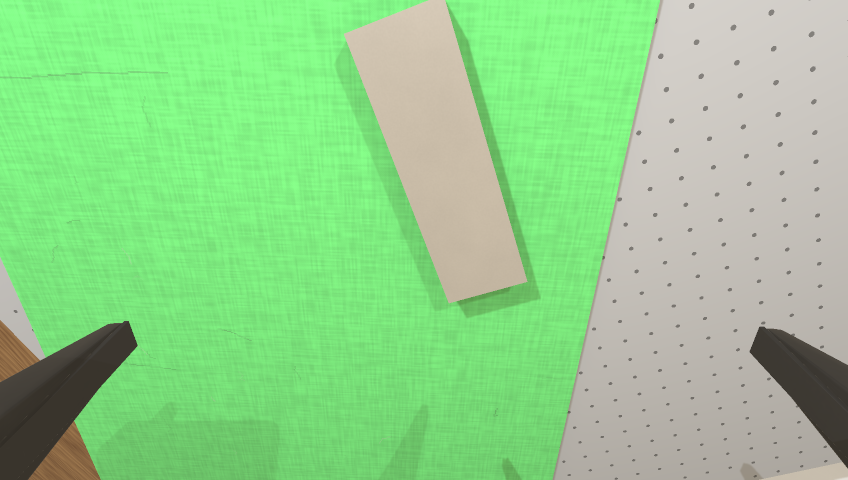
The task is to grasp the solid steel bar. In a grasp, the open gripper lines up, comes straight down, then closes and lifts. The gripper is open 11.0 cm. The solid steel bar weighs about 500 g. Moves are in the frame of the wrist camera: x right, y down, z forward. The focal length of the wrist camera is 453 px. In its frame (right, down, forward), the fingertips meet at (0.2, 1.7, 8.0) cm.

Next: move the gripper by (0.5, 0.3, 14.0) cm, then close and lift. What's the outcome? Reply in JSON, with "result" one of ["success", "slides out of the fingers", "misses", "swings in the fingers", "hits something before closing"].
{"result": "slides out of the fingers"}

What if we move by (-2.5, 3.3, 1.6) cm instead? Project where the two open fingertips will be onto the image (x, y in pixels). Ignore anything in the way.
(63, 469) and (578, 478)

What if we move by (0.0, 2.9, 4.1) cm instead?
(230, 406) and (639, 412)

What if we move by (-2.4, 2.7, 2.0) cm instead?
(83, 433) and (577, 441)

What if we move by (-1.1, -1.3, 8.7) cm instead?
(255, 251) and (551, 252)

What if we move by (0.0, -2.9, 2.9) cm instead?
(210, 190) and (664, 190)

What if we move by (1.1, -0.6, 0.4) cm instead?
(207, 295) and (800, 299)

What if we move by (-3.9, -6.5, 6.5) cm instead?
(141, 92) and (480, 90)

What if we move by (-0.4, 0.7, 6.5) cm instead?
(249, 314) and (591, 317)
